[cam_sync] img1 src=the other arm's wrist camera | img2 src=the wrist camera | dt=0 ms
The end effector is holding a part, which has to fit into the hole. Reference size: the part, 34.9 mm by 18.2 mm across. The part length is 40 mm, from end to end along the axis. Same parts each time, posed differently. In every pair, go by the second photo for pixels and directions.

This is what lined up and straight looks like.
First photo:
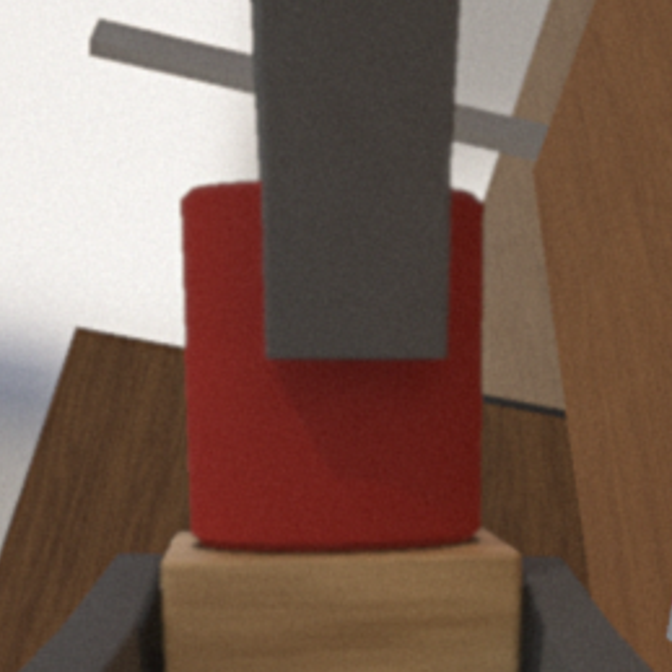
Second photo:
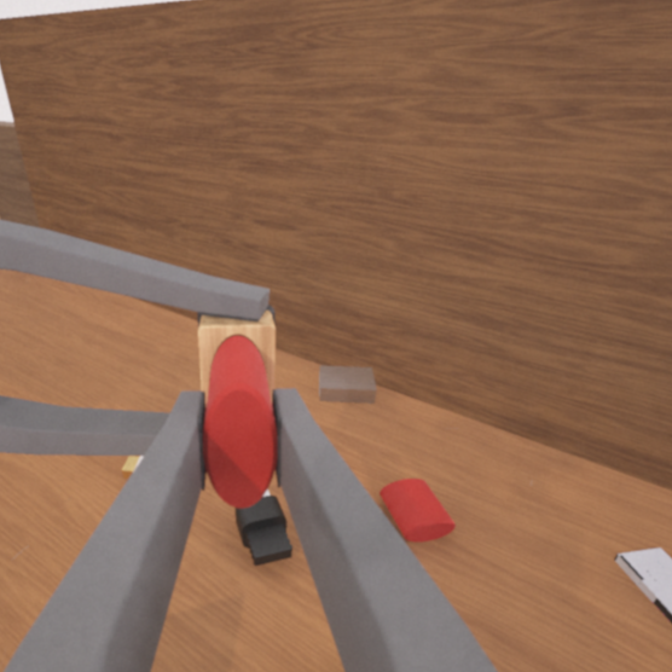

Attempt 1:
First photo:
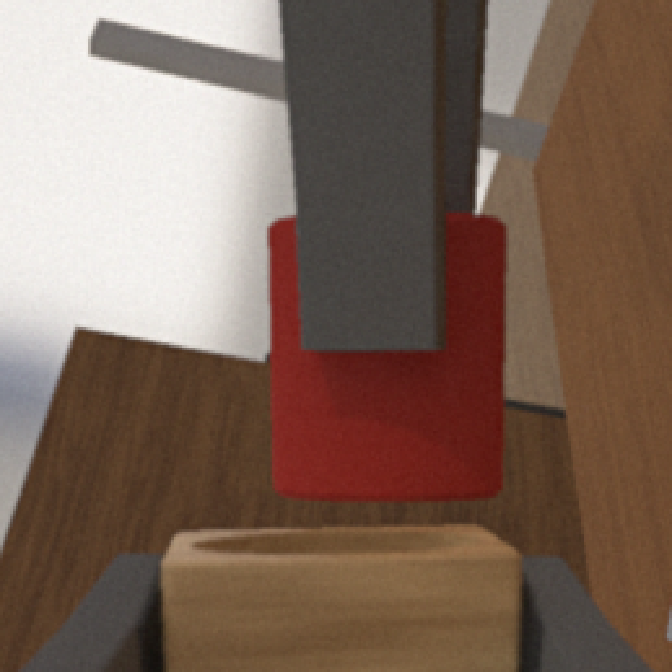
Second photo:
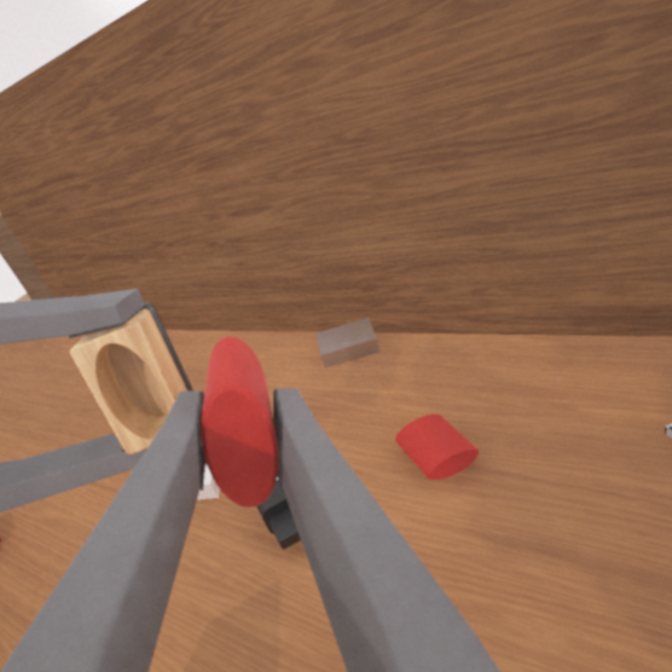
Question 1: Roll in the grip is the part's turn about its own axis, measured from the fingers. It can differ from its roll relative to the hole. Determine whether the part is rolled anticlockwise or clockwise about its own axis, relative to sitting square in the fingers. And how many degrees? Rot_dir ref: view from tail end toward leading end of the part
9° anticlockwise
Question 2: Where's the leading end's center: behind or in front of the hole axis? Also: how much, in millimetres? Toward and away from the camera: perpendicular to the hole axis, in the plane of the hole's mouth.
10.4 mm in front
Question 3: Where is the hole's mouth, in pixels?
(132, 393)

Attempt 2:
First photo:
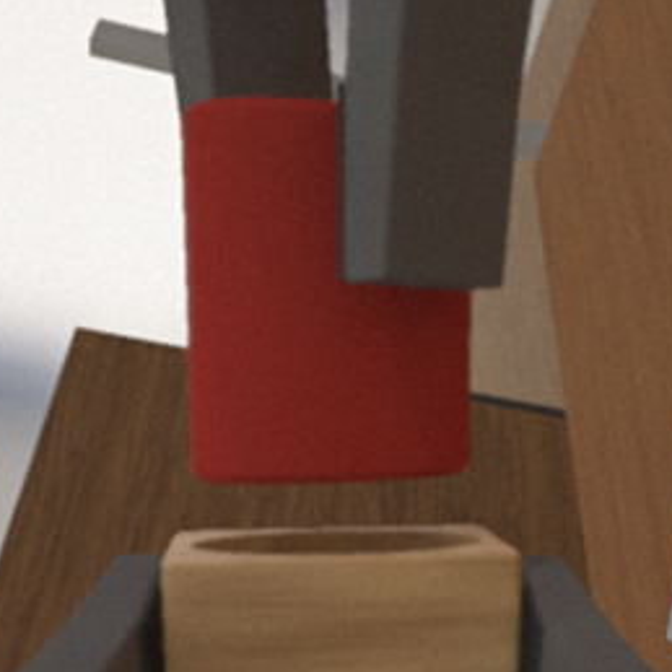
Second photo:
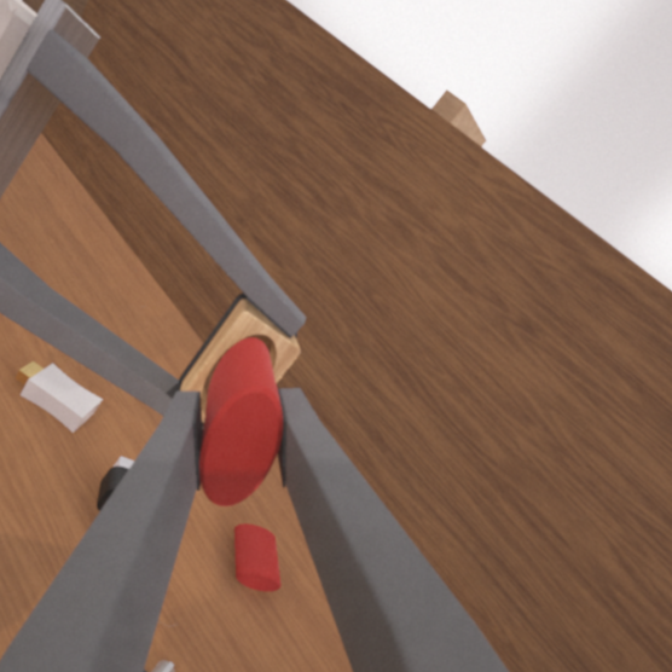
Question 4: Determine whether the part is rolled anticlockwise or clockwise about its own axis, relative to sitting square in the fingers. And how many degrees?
19° clockwise
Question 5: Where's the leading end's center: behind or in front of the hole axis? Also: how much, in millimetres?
0.0 mm
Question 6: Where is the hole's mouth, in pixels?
(238, 378)

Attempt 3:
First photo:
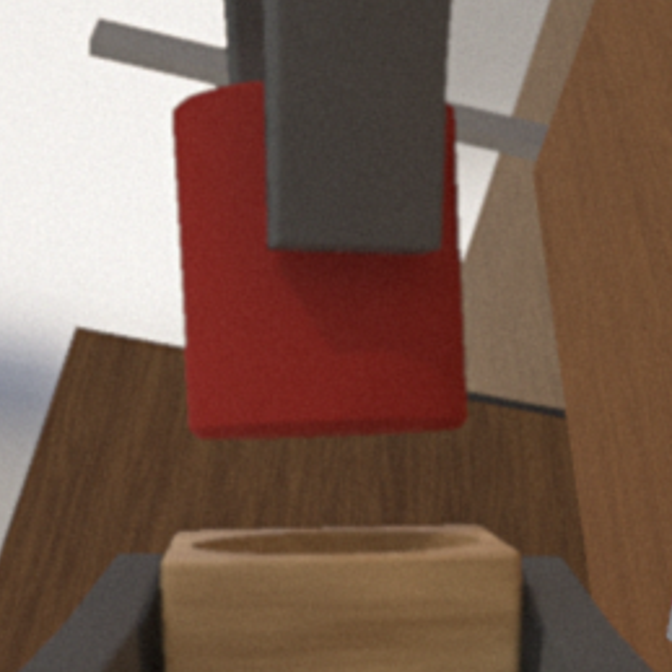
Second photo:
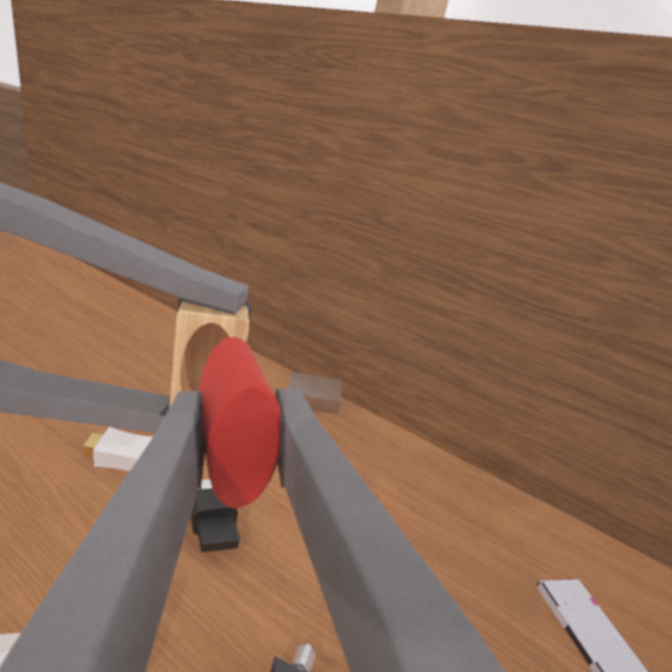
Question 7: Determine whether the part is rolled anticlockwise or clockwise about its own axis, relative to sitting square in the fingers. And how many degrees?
9° clockwise
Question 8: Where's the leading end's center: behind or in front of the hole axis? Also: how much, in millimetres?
0.1 mm behind
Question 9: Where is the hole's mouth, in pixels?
(207, 372)

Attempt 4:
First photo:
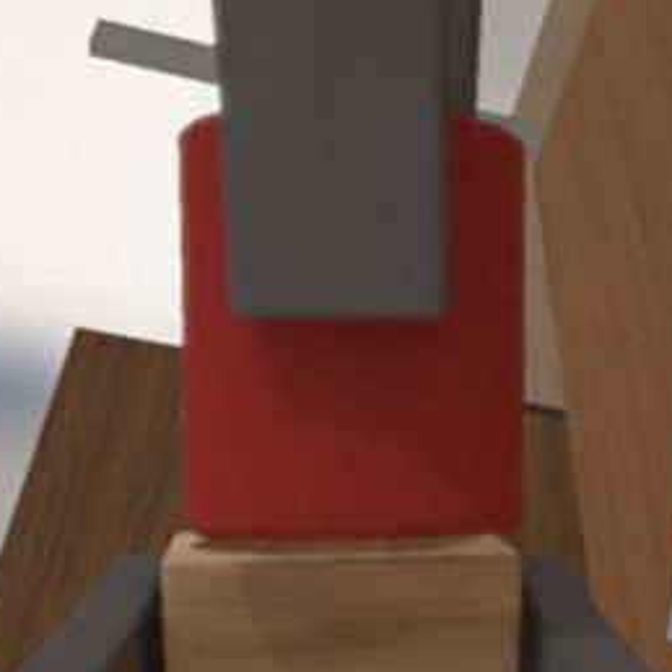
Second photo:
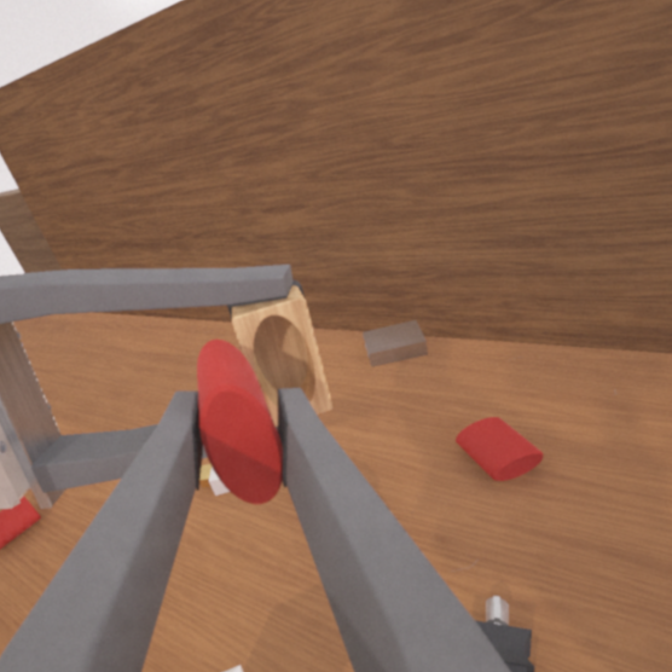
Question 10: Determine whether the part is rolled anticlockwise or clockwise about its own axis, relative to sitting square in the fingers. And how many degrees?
18° anticlockwise
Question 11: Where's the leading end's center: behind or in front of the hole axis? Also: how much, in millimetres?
3.7 mm behind
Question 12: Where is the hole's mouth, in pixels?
(284, 366)
